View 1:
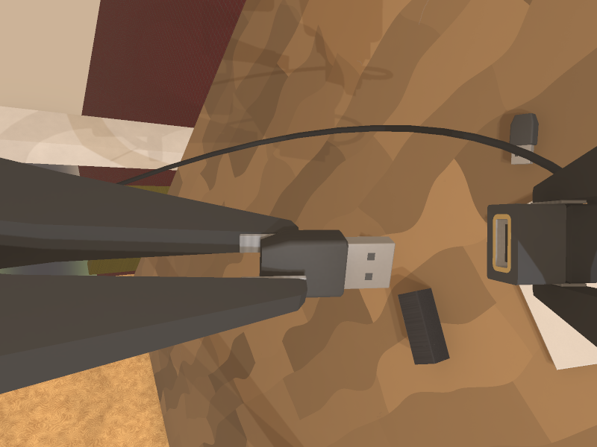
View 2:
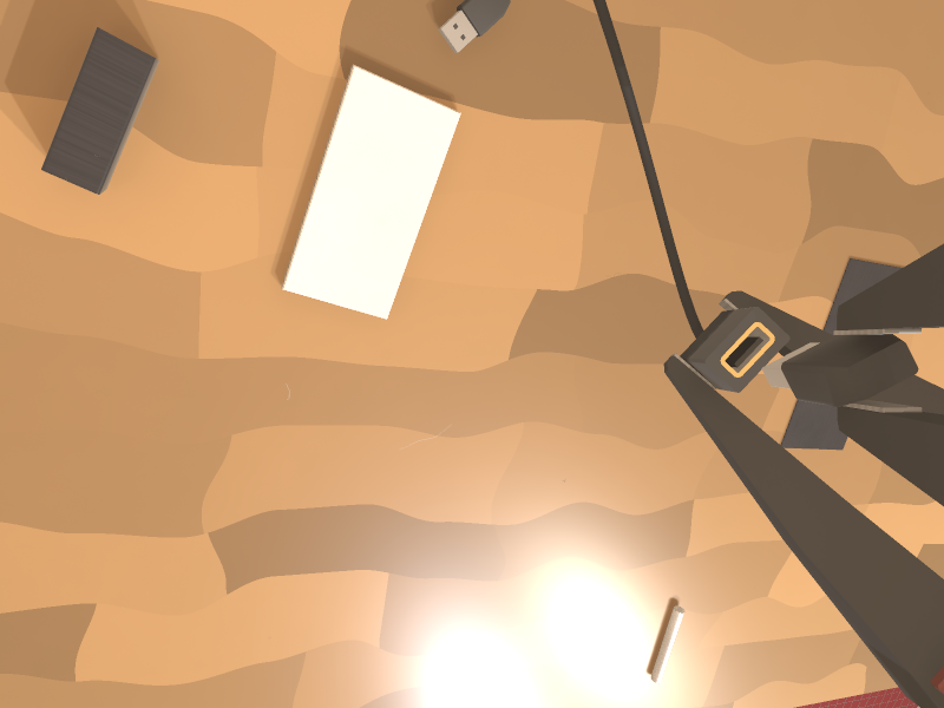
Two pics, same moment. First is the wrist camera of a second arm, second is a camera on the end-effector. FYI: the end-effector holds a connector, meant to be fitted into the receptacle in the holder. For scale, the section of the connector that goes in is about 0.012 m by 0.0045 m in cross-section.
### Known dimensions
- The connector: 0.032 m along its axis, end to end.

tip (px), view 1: (389, 262)
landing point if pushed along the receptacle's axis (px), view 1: (500, 260)
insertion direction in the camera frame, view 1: [0.99, 0.00, 0.16]
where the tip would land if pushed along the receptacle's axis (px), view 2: (734, 361)
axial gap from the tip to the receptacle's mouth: 30 mm
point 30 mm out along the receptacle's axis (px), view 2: (807, 350)

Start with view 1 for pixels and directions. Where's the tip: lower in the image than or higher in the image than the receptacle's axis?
lower

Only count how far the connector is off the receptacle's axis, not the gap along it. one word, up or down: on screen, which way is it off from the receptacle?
down
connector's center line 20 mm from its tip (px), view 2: (843, 367)

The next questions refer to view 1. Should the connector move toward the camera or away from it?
toward

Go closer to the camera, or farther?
Closer.
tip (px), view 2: (790, 364)
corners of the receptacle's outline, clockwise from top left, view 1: (495, 218), (508, 218), (507, 268), (495, 266)

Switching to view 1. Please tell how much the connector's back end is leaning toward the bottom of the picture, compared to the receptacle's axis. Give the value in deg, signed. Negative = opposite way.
0
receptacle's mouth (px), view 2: (747, 349)

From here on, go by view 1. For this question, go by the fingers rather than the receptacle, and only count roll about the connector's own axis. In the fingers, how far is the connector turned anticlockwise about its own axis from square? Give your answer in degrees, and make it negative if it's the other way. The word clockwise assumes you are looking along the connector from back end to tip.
27

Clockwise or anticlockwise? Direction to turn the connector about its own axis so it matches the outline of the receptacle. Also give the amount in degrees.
19° anticlockwise

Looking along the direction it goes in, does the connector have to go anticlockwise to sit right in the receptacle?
Yes
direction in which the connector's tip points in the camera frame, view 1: [0.99, 0.00, 0.16]
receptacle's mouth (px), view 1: (501, 243)
